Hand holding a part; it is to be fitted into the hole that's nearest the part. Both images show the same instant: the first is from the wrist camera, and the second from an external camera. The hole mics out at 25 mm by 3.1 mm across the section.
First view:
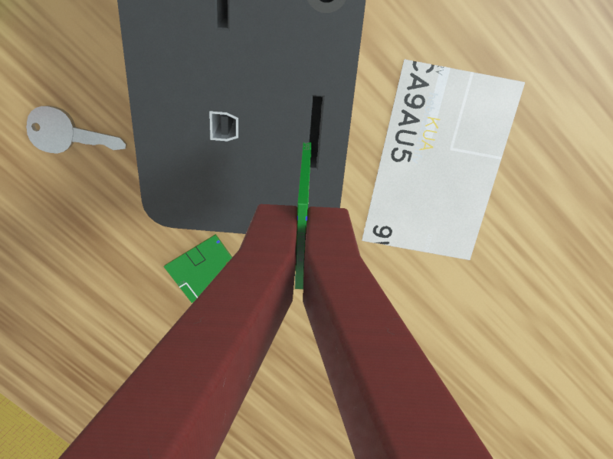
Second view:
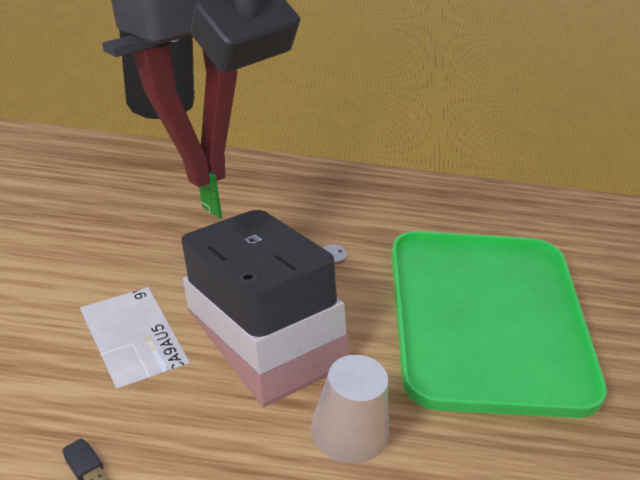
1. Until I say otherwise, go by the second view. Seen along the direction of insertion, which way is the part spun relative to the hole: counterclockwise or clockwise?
It's spun counterclockwise.
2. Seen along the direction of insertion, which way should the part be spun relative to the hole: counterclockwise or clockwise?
It should be spun clockwise.
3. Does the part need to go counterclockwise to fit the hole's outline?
No
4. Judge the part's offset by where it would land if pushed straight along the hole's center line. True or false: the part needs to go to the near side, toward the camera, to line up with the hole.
True
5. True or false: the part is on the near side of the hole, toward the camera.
False
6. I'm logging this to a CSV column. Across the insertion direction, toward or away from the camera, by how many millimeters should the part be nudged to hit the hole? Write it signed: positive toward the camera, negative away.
1.6
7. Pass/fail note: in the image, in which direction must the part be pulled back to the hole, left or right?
Left
